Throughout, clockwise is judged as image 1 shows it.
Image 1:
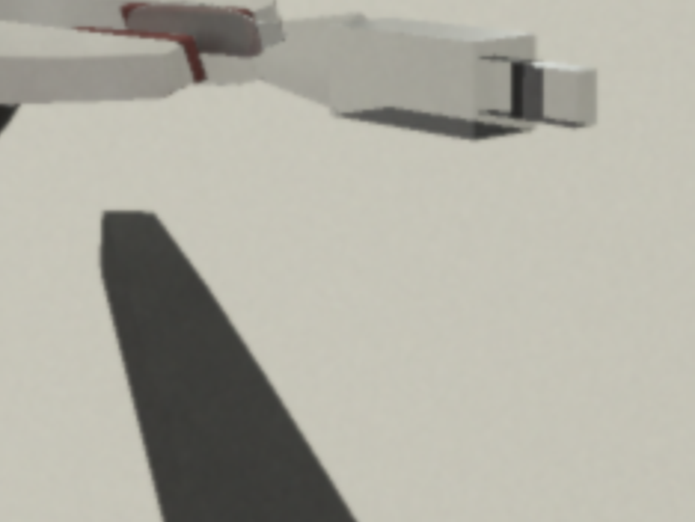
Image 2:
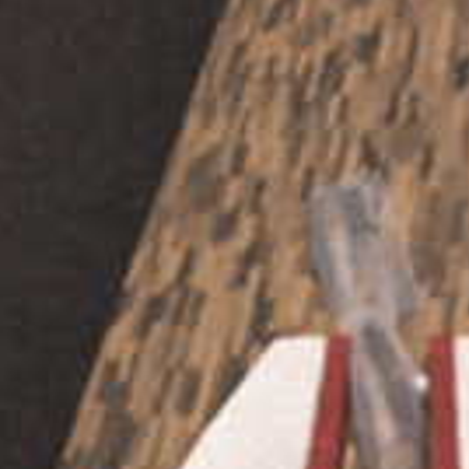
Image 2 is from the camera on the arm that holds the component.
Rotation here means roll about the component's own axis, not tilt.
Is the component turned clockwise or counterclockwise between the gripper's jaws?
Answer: Clockwise
